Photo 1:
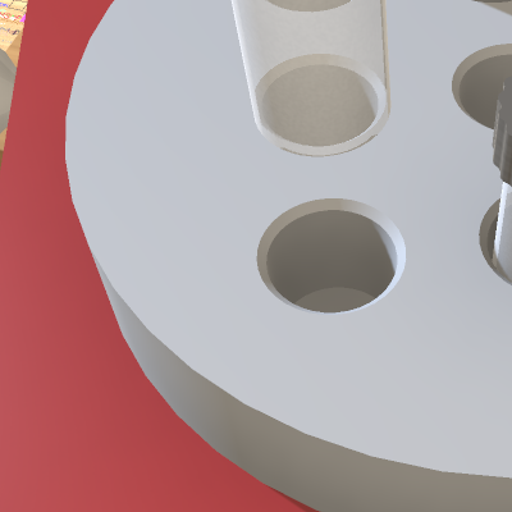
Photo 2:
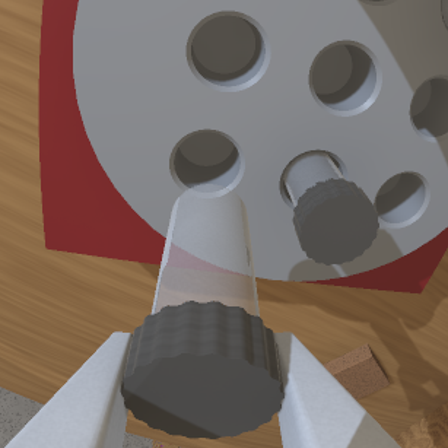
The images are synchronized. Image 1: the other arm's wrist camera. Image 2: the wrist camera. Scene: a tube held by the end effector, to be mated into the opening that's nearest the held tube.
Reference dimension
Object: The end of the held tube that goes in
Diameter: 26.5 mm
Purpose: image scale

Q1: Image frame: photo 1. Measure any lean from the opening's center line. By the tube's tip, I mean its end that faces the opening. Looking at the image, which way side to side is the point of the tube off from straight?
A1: Right
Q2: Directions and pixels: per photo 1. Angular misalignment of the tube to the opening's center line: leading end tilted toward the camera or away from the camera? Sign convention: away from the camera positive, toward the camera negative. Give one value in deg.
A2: -1
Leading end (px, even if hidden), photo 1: (323, 111)
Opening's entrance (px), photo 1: (331, 254)
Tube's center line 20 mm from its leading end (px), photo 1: (312, 26)
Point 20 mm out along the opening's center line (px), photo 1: (327, 195)
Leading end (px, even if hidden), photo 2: (209, 216)
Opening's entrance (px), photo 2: (207, 165)
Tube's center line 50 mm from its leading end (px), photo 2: (205, 320)
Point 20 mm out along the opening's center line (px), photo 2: (207, 185)
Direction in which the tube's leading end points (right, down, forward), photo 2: [0.03, -0.54, 0.84]
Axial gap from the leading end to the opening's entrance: 44.1 mm
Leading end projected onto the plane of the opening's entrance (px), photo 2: (207, 165)
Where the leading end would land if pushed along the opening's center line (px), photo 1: (332, 254)
